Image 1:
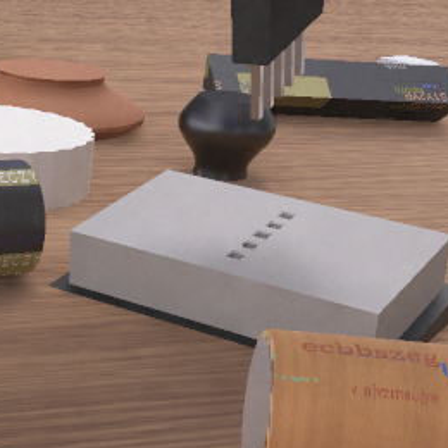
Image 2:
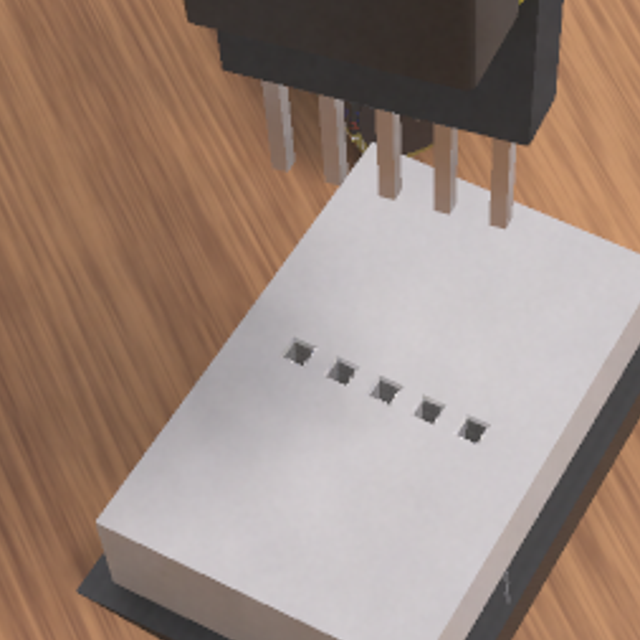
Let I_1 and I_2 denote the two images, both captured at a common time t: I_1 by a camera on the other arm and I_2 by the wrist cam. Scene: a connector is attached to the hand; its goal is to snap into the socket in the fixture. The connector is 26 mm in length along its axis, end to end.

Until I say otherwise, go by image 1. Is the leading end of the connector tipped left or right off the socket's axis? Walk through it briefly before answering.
Leading end at (278, 95)
10 mm back along its center line: (279, 35)
If it were straight, that would be at (284, 34)
The difference has a component of 5.3 px left
At about 6.32 px/mm, that's 5.3 / 6.32 = 0.8 mm
Its back end leans asin(0.8 / 10) = 5° that way, so its leading end points right
So: Right
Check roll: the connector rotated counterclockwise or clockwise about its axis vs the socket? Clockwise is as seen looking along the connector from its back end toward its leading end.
Counterclockwise
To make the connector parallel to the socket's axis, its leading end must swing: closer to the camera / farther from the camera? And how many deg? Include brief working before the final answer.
If it were straight, the connector would be seen about 73° from end-on
It's seen about 70° from end-on
Its back end leans 73 - 70 = 3° closer to the camera, so its leading end points farther from the camera
So: Closer, 3 deg
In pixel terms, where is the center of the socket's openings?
(262, 234)
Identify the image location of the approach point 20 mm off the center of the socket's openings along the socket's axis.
(274, 124)
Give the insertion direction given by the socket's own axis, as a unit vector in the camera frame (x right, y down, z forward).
[0.01, 0.84, 0.54]
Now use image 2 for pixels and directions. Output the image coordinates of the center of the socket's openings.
(384, 390)
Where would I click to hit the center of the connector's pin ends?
(390, 192)
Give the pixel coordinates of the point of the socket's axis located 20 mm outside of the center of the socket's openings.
(387, 236)
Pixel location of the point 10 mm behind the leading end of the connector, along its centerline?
(386, 82)
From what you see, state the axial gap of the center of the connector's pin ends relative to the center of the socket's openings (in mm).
25.0 mm
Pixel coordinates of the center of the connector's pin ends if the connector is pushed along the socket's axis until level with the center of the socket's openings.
(386, 391)
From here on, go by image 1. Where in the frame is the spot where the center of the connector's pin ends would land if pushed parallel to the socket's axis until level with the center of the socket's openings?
(263, 234)
